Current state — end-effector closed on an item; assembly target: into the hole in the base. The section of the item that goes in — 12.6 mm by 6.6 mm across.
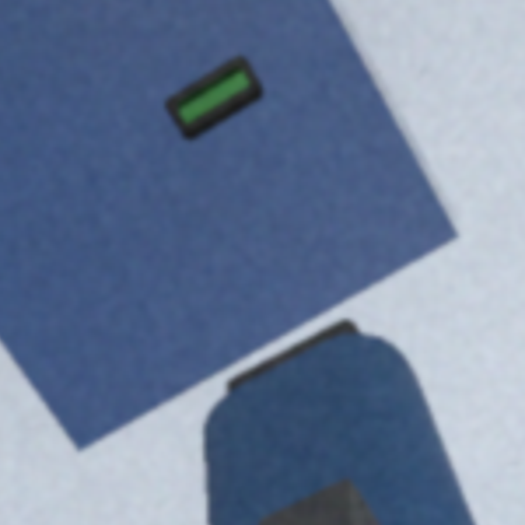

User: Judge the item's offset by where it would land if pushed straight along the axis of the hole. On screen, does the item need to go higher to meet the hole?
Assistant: Yes

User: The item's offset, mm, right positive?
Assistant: 2.4 mm

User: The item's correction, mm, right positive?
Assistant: -2.4 mm

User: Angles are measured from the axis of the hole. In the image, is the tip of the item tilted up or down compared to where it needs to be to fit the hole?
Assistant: up

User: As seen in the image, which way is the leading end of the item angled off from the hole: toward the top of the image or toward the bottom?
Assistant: top

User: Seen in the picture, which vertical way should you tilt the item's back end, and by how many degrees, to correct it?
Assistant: Up, 4°
